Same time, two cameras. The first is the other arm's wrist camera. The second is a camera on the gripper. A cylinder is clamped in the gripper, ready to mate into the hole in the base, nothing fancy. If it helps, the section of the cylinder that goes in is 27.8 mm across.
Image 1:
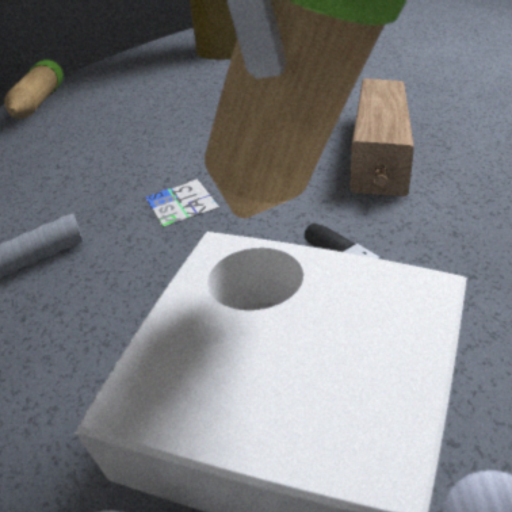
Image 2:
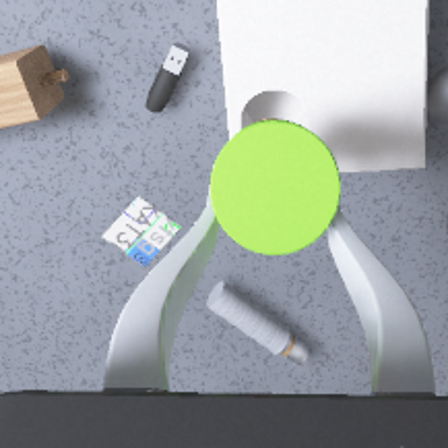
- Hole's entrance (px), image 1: (255, 276)
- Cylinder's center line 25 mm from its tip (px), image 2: (272, 160)
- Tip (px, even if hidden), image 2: (271, 153)
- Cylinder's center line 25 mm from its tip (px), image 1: (266, 141)
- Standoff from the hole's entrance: 23.5 mm
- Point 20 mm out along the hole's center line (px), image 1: (249, 223)
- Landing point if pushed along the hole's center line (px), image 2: (272, 127)
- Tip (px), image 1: (242, 210)
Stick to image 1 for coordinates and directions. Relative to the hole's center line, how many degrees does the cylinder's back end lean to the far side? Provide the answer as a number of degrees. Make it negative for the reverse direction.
-13
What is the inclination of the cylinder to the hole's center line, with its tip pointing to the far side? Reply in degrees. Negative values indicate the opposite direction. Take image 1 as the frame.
13
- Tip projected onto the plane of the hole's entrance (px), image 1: (250, 273)
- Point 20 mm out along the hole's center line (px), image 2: (274, 143)
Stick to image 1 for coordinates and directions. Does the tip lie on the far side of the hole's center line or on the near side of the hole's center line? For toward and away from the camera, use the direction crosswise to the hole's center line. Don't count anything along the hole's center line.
Far side
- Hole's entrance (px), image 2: (274, 122)
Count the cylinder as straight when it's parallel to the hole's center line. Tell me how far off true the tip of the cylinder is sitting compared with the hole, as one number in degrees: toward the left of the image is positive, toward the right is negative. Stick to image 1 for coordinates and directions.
18°
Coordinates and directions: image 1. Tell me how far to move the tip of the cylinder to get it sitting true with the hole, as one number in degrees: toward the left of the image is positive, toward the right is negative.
-18°
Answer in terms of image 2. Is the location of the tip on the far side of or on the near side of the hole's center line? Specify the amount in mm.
2.2 mm to the far side
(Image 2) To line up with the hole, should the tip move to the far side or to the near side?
Near side
